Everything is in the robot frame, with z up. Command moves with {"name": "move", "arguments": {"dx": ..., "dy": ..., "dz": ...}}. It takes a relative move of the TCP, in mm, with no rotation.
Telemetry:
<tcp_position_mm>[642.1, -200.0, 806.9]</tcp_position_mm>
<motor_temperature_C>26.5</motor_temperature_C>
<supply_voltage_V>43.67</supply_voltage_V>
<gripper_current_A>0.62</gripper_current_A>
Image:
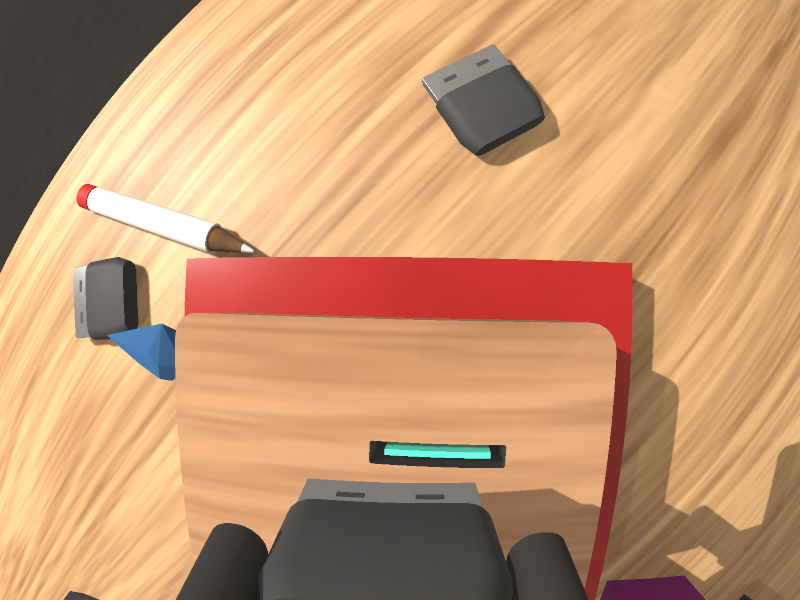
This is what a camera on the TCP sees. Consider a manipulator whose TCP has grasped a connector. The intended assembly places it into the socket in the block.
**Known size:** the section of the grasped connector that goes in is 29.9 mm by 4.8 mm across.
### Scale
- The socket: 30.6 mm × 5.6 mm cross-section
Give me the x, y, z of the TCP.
[642.1, -200.0, 806.9]
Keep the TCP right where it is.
{"name": "move", "arguments": {"dx": 0.0, "dy": 0.0, "dz": 0.0}}
